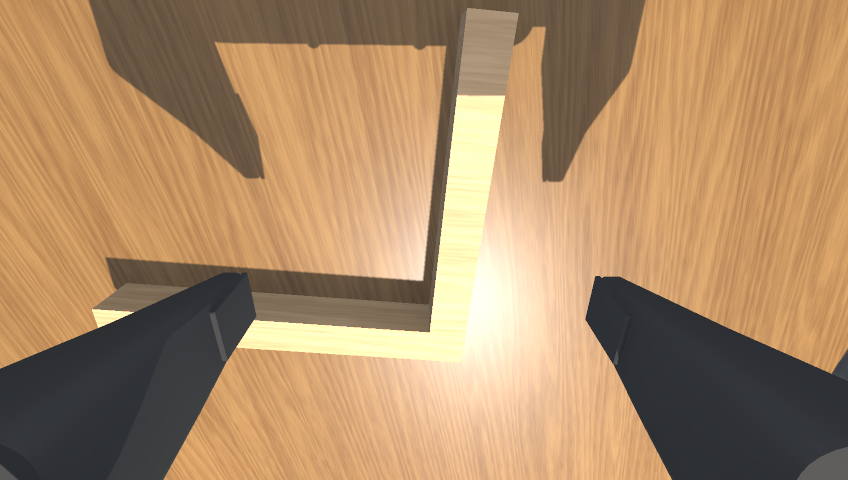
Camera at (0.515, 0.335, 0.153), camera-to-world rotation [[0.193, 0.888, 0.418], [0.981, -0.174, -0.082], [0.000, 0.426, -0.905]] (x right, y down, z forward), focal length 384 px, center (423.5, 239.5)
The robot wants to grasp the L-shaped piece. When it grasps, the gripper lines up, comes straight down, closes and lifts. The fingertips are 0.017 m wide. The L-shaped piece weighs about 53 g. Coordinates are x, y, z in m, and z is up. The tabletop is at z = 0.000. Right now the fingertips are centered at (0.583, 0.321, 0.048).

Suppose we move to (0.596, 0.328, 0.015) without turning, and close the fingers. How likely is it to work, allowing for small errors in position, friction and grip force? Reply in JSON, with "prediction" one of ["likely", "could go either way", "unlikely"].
{"prediction": "likely"}

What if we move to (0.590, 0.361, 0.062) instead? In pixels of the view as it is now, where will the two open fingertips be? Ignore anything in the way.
(375, 318) and (751, 322)

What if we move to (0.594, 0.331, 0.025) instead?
(313, 279) and (595, 282)
